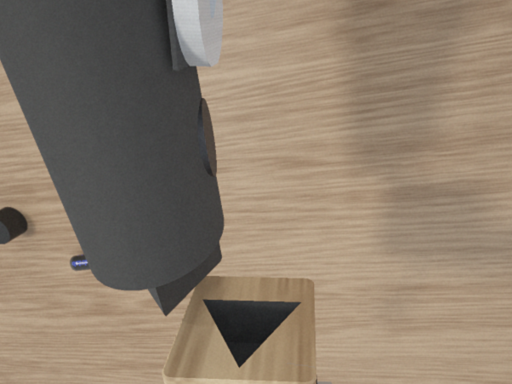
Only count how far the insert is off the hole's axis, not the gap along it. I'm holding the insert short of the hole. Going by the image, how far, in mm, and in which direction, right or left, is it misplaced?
17.6 mm, left
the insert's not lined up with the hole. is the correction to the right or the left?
to the right
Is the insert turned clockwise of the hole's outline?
No.
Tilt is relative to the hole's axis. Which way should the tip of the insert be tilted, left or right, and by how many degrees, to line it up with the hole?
Left, 4 degrees
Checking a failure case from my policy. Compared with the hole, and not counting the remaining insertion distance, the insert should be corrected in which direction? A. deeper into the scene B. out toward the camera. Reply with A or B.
B
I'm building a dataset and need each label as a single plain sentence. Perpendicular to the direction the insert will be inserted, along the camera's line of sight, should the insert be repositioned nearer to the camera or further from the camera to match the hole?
It should be repositioned nearer to the camera.
